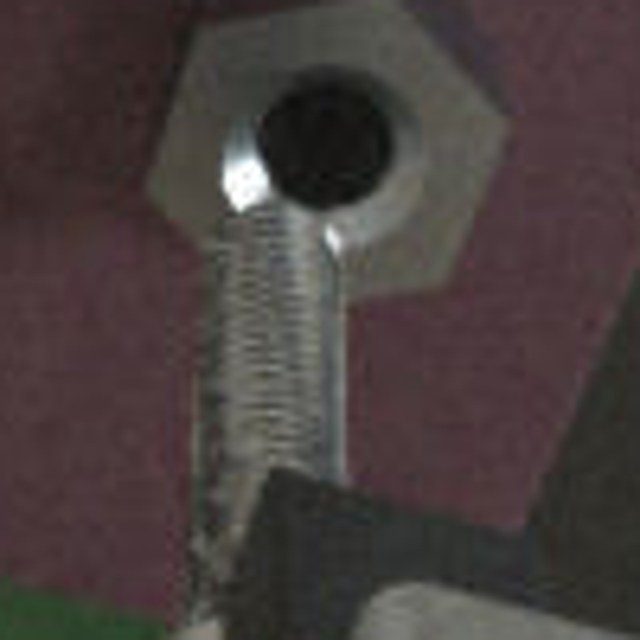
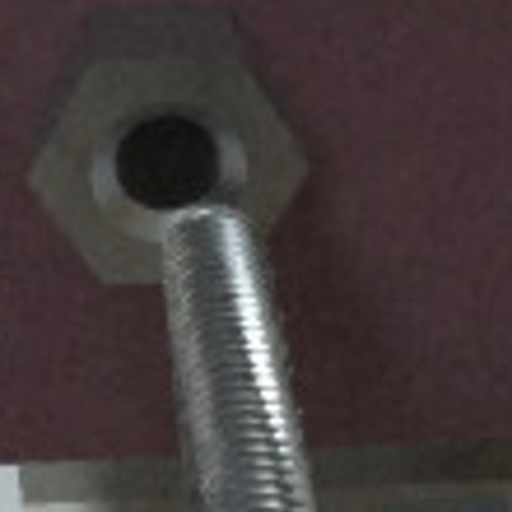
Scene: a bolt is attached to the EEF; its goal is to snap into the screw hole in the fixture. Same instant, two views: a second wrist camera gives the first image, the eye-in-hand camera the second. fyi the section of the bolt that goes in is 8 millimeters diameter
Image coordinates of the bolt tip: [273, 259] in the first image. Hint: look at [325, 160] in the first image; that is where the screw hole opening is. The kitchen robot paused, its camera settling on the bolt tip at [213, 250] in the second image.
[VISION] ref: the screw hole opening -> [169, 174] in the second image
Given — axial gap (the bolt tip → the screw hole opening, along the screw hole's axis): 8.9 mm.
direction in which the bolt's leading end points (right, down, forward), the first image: [0.00, -0.56, 0.83]
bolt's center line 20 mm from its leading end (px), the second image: [234, 392]

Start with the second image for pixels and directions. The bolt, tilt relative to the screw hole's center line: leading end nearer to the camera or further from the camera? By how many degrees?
0°
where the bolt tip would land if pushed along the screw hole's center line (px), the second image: [206, 198]

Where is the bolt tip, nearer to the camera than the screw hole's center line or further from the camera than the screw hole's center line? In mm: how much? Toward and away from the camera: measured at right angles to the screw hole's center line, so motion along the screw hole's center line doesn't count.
2.5 mm further
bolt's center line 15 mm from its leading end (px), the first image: [270, 390]
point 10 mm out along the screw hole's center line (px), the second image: [175, 233]
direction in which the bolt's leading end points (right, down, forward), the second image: [-0.07, -0.50, 0.86]
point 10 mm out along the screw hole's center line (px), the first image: [326, 236]
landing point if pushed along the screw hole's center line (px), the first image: [275, 190]

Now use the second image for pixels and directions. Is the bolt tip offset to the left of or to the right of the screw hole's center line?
right

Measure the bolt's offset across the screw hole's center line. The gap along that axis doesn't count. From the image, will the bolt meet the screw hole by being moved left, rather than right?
Yes

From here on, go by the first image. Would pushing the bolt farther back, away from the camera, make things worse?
Yes

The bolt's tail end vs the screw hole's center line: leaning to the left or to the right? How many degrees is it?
0°
